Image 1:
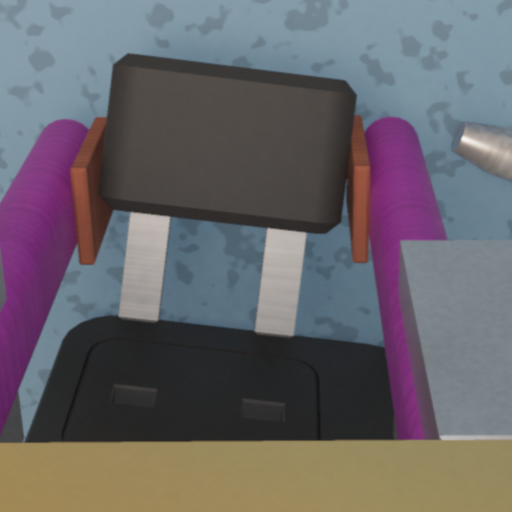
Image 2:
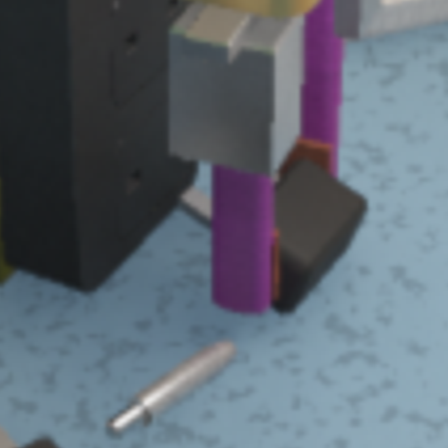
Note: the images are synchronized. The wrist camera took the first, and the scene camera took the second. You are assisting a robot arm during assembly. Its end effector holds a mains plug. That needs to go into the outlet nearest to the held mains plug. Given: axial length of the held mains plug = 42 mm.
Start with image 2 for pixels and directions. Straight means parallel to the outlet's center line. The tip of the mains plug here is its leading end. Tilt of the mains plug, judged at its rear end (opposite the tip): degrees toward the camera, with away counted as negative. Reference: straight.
-13.1°
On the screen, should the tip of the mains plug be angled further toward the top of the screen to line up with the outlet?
No
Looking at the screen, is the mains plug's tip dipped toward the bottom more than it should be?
No
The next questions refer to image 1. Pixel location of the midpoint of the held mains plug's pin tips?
(206, 326)
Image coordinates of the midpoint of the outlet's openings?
(198, 402)
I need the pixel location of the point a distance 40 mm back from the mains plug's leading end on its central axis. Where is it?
(235, 81)
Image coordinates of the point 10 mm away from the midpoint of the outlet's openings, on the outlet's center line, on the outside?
(204, 353)
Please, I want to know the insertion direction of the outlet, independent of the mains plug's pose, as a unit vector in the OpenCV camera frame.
[-0.13, 0.91, 0.39]
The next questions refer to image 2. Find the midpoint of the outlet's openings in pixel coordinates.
(154, 160)
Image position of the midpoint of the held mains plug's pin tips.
(203, 175)
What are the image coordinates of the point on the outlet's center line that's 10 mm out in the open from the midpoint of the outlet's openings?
(186, 170)
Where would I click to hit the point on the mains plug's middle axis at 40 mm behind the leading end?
(324, 256)
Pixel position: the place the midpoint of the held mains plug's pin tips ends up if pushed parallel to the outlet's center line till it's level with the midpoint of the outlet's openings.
(154, 159)
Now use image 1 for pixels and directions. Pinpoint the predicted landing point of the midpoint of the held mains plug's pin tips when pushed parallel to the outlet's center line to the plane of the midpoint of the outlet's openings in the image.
(197, 403)
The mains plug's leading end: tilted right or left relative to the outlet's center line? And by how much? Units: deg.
left, 0.2°
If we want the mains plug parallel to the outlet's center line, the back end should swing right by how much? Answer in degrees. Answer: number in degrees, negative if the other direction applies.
-0.2
